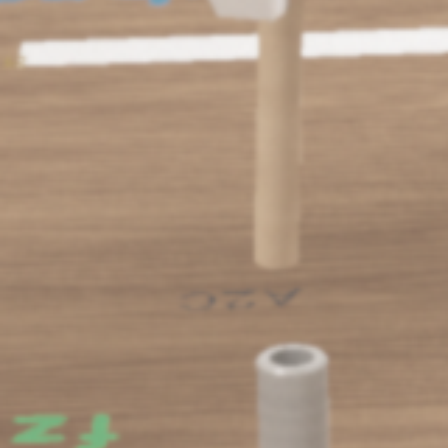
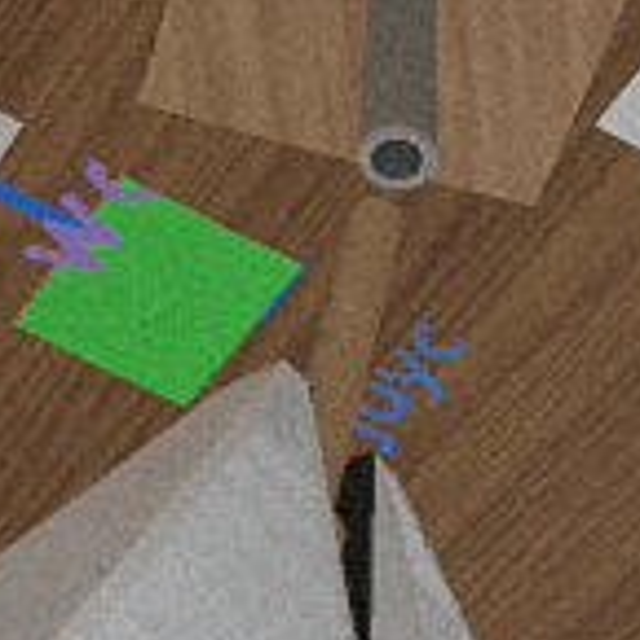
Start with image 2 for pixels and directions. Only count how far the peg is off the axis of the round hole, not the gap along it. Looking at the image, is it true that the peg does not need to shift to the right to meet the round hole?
No
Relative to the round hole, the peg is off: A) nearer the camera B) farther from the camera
A
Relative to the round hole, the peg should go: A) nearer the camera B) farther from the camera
B
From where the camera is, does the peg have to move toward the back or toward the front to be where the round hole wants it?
back
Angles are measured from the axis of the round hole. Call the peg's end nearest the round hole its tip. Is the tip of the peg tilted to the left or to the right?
The tip is tilted to the right.
